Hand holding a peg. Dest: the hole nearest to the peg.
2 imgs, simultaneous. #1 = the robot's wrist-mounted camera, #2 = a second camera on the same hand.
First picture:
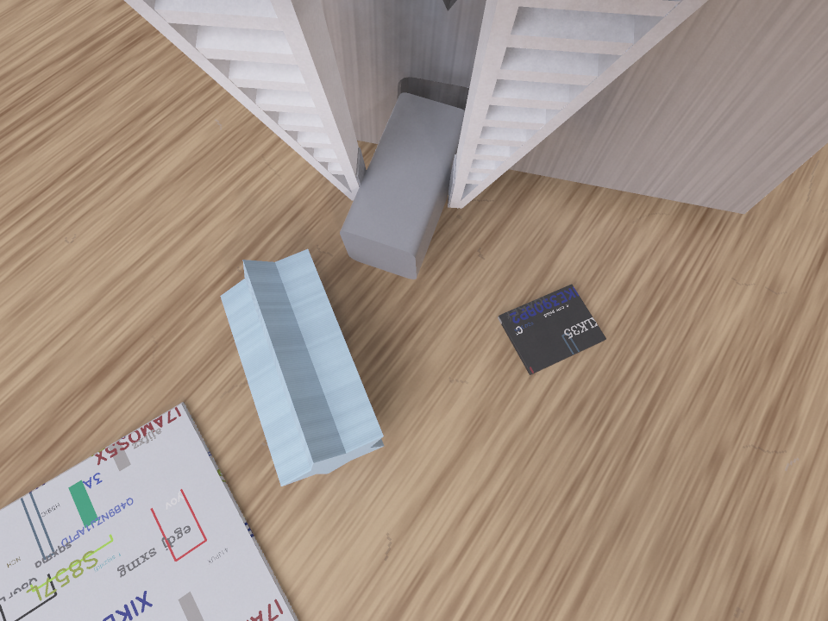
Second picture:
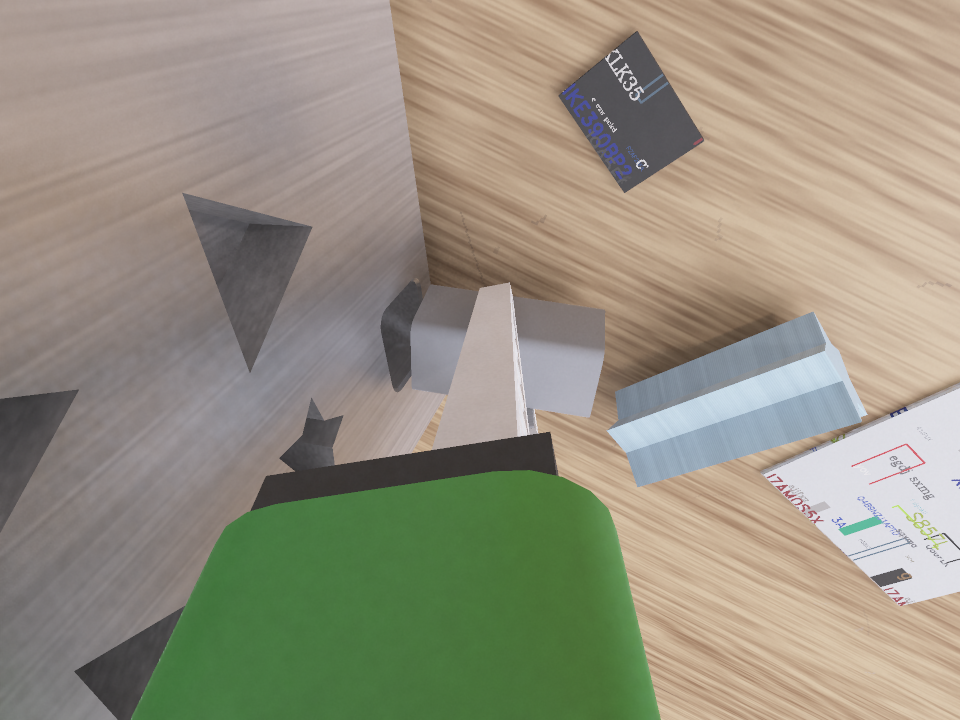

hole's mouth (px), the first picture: (436, 114)
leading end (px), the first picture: (433, 124)
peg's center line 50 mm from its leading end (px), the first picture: (383, 247)
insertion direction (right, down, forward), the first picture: [0.19, -0.90, 0.39]
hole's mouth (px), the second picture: (407, 334)
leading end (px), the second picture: (422, 336)
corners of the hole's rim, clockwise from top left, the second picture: (417, 276), (429, 347), (395, 394), (380, 318)
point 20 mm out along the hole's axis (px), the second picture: (467, 340)
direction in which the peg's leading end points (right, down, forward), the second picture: [-0.98, -0.15, 0.09]
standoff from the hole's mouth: 0.005 m
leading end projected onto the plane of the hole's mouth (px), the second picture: (406, 334)
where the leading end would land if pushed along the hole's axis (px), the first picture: (436, 113)
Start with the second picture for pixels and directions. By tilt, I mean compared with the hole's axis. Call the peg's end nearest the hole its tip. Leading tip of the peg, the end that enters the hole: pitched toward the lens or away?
Toward the lens
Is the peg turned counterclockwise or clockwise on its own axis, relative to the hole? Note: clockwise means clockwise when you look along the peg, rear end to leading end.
counterclockwise
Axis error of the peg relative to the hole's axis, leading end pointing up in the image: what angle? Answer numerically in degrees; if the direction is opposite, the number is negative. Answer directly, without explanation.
3
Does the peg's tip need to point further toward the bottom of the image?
Yes
